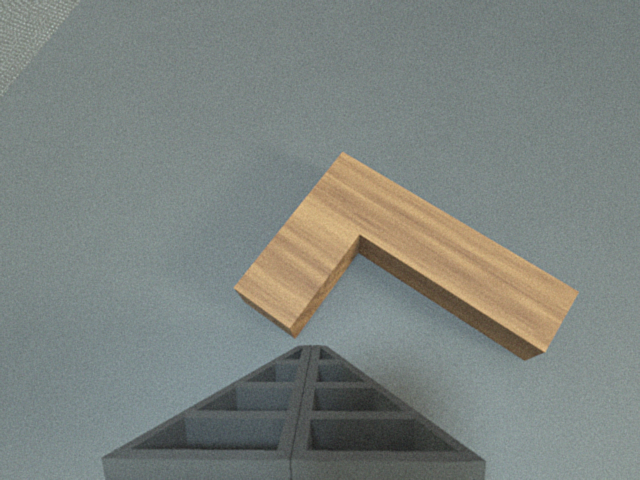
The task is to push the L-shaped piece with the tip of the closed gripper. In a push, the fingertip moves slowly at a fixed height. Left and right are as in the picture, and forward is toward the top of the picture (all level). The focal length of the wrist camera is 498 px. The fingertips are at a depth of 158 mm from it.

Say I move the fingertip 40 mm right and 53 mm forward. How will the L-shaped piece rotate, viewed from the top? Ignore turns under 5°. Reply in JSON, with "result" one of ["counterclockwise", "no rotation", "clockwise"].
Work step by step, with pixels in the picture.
The push goes from [312, 365] to [425, 211].
In the picture, it goes mostly up.
The center of mass is at [391, 257].
The push's line passes through the center of mass.
Pushing up, through the center of mass, slides it with almost no turn.
Answer: {"result": "no rotation"}

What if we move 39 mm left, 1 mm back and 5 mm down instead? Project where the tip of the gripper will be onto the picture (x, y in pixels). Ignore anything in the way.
[193, 371]

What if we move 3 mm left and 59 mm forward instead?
[304, 197]
